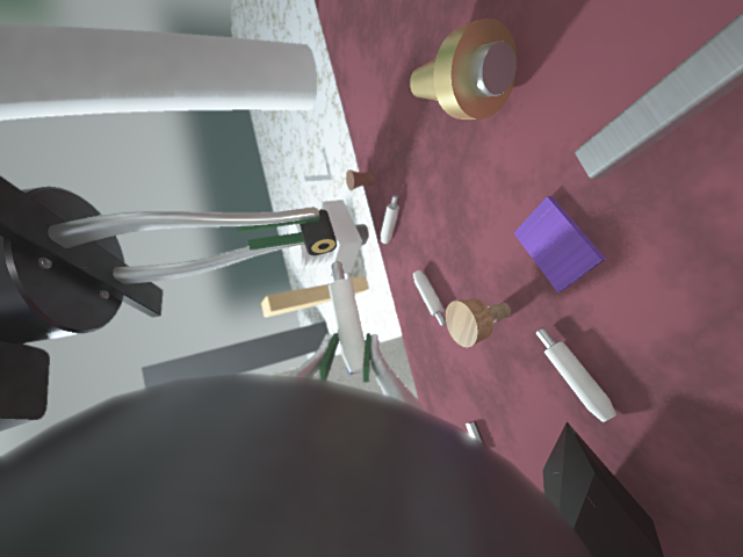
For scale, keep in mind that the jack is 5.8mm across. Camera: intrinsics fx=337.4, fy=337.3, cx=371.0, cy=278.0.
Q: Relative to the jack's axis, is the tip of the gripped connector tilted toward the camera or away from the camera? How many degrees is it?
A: 0°

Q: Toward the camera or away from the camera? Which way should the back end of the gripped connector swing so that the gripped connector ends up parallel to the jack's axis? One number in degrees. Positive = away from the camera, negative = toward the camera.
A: 0

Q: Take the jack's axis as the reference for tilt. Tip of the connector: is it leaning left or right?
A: Right.

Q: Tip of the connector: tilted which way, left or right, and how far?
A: 4° to the right

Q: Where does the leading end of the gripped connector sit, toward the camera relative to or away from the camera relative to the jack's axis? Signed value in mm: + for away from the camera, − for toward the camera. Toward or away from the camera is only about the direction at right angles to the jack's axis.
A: 0.9

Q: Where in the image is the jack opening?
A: (323, 246)

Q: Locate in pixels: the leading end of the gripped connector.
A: (336, 263)

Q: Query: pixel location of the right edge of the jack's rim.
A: (329, 244)

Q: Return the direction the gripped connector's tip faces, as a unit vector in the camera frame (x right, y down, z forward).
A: [-0.22, -0.89, 0.40]

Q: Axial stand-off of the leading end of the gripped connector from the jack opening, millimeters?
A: 10.2 mm

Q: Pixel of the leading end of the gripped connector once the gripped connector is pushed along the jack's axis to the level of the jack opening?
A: (330, 245)
